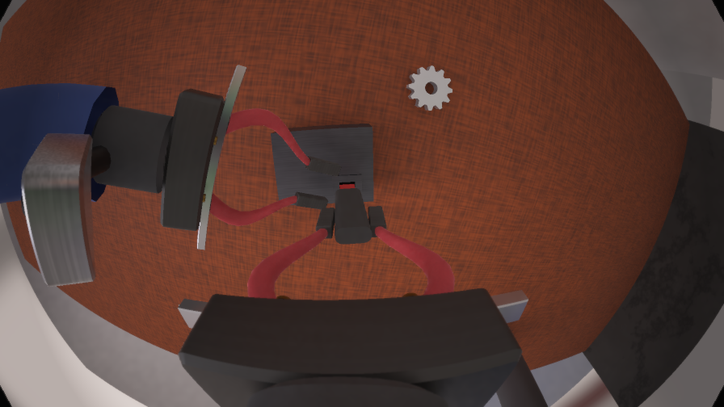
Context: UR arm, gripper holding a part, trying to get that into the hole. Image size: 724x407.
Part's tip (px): [346, 186]
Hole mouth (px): [347, 185]
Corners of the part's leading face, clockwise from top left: [339, 184], [353, 184], [354, 188], [340, 189]
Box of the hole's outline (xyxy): [339, 181, 355, 188]
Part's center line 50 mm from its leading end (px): [350, 214]
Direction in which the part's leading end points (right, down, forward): [-0.10, -0.38, 0.92]
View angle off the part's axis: 18.4°
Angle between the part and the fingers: 4.1°
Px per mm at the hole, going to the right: 1.2
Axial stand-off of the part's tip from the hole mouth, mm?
Can't tell exactly from this far: probably 0 to 16 mm. A closer look would settle it.
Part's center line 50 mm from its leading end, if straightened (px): [346, 214]
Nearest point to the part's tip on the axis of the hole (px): [347, 189]
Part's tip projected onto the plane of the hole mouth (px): [346, 181]
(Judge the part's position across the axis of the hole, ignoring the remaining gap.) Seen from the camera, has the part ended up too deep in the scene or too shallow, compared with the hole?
Too shallow
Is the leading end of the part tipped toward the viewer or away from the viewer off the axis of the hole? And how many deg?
Away, 0.1°
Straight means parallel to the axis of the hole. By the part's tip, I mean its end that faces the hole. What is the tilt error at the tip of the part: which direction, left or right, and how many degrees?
Left, 2.4°
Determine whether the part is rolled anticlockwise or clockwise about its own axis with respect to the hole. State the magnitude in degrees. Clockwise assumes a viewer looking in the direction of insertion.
0.0°
